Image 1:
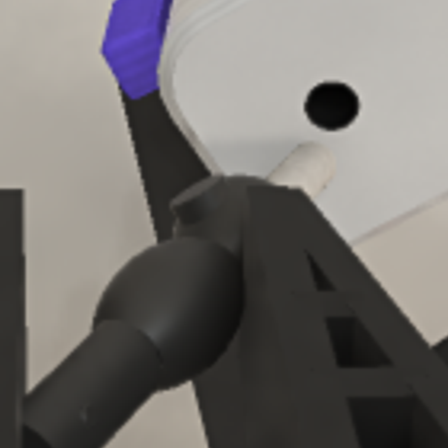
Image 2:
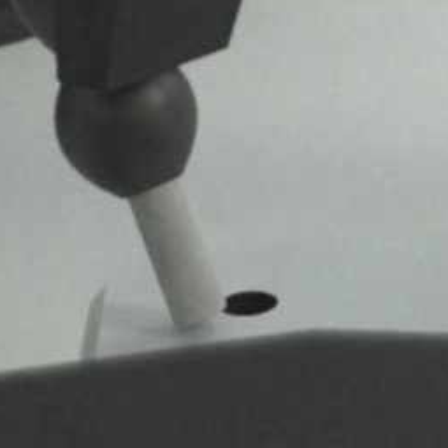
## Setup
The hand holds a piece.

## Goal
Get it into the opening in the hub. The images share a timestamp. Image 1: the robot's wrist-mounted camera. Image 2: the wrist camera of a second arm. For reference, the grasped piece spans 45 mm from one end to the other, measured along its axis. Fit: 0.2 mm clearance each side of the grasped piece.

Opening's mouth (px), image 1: (331,106)
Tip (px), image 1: (315,162)
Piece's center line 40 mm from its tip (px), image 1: (62,424)
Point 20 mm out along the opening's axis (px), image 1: (323,237)
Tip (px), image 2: (200,316)
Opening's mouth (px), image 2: (248,303)
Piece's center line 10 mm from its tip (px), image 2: (147,171)
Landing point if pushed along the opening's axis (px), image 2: (201,327)
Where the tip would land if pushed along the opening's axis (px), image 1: (315,157)

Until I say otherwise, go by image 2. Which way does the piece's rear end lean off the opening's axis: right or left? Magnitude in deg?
Left, 17 deg

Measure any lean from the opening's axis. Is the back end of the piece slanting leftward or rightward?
It slants leftward.

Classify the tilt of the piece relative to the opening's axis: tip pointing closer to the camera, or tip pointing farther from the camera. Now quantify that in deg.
Closer, 12 deg

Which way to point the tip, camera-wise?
Away from the camera.

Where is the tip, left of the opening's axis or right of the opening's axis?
Left

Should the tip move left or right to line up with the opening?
Right

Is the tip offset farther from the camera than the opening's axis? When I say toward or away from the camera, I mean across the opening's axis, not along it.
No

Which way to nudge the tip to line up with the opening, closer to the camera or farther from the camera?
Farther
